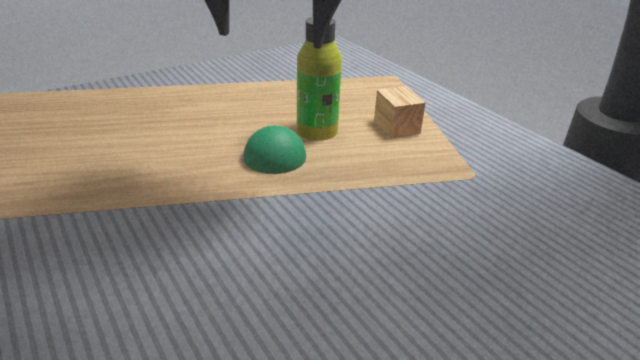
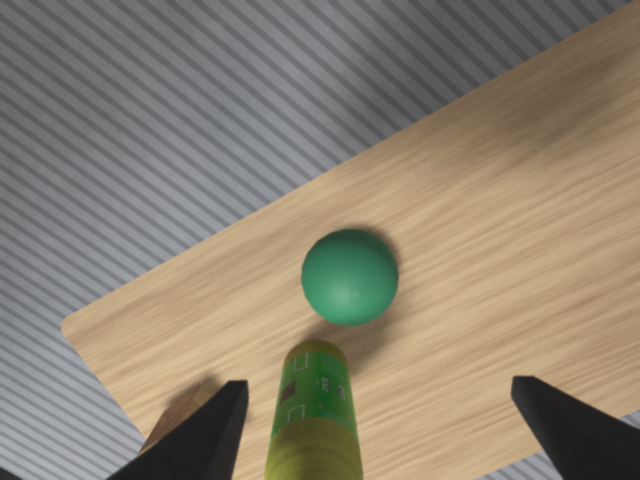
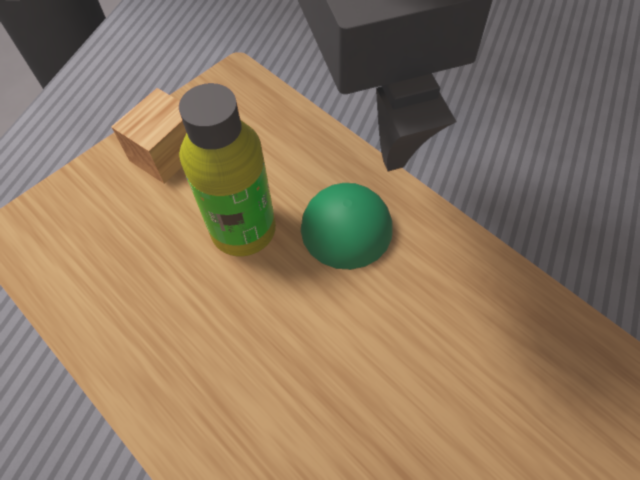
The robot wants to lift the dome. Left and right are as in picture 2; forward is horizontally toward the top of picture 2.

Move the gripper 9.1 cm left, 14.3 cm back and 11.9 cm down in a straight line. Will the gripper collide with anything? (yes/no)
yes
